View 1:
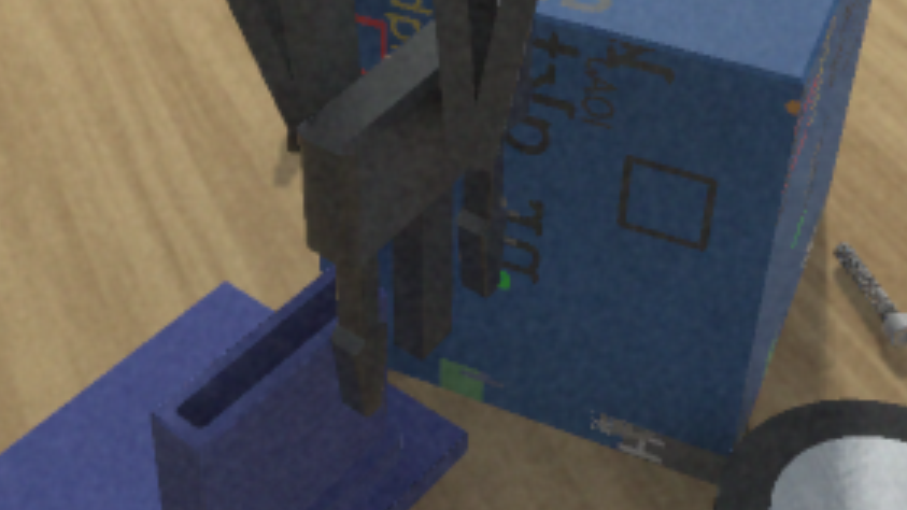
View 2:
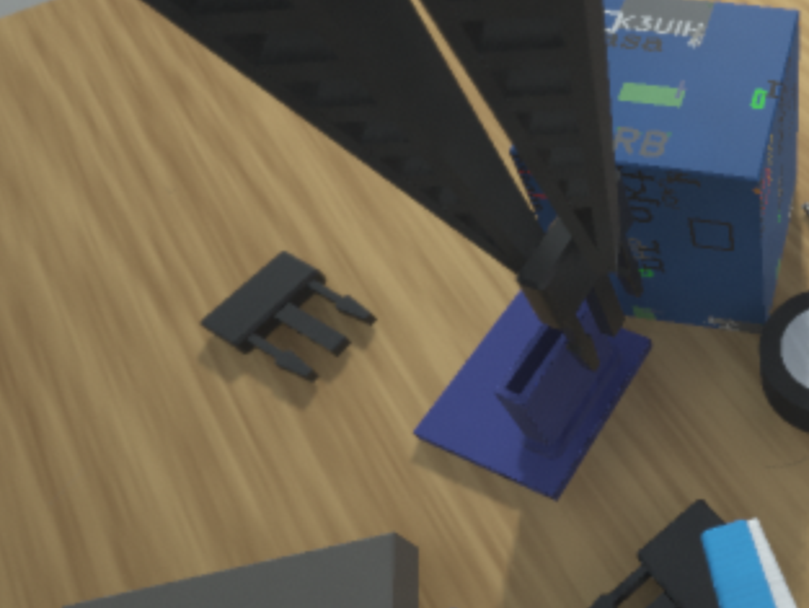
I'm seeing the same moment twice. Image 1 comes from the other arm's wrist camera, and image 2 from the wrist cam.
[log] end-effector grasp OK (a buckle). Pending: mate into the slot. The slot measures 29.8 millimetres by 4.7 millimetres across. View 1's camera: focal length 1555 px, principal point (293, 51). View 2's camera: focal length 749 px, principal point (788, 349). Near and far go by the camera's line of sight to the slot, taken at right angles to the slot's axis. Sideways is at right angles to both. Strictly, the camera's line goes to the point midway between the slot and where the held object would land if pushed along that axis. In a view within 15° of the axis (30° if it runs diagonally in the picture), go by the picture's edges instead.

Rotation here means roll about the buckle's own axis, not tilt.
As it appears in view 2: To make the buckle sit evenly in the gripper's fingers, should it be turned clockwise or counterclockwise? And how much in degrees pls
Counterclockwise, 23 deg
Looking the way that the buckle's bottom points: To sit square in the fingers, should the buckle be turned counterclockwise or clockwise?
Counterclockwise
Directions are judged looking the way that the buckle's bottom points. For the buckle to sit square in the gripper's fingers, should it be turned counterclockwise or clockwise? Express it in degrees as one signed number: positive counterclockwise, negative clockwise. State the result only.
23
